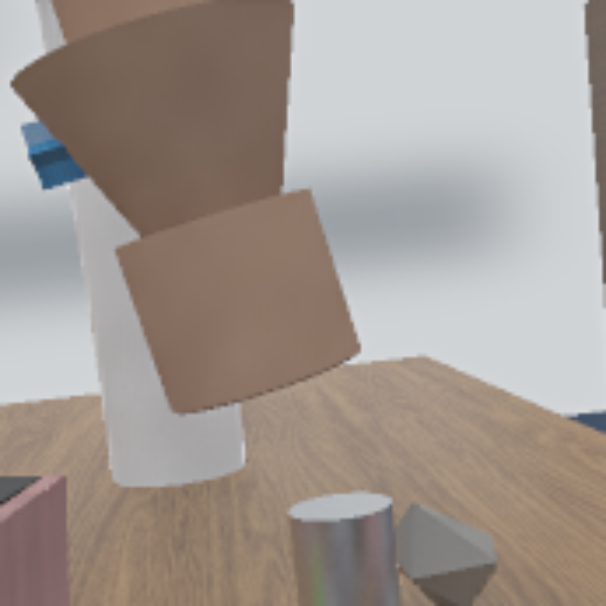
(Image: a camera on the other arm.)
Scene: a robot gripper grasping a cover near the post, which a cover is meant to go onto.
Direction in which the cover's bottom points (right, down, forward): [0.30, 0.94, 0.15]
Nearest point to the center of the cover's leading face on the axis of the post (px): [326, 379]
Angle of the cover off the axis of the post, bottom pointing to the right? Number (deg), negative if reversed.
12
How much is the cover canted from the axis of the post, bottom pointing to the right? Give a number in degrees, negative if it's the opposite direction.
12
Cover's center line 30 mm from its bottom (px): [177, 113]
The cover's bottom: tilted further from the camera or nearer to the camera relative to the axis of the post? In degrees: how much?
0 degrees
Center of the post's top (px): [340, 506]
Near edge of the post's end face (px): [343, 518]
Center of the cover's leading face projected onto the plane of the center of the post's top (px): [281, 502]
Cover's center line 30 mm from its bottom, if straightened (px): [236, 102]
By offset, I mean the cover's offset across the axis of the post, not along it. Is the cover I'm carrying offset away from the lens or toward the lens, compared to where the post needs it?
It's offset away from the lens.
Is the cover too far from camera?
Yes
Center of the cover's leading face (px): [267, 380]
